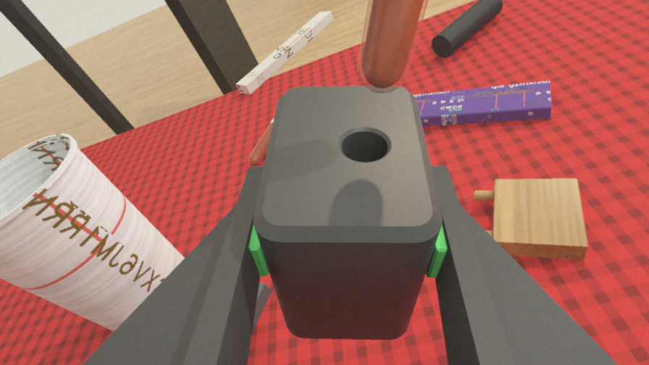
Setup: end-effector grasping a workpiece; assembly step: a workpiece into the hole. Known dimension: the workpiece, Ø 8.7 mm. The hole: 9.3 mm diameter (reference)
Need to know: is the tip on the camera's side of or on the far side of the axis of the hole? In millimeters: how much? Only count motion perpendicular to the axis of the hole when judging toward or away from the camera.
1 mm to the far side
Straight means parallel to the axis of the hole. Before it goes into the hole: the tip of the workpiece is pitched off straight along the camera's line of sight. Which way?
Toward the lens
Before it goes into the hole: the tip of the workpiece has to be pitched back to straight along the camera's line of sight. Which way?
Away from the lens
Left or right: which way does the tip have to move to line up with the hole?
Left
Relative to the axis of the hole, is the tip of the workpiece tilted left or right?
Left
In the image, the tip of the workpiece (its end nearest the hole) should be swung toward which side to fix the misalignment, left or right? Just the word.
right
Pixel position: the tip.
(377, 89)
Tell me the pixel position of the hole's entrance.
(364, 143)
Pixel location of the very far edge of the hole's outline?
(365, 128)
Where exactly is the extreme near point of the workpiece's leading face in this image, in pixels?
(377, 95)
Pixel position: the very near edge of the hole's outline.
(363, 160)
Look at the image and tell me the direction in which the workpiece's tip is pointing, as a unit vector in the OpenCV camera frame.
[-0.11, 0.71, 0.70]
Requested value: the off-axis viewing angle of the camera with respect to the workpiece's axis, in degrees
62
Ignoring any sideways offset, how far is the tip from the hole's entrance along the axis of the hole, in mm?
12 mm
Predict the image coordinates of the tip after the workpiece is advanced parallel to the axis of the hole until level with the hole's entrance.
(374, 139)
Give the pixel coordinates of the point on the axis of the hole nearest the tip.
(367, 93)
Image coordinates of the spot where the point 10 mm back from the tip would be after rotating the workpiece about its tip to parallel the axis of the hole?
(382, 34)
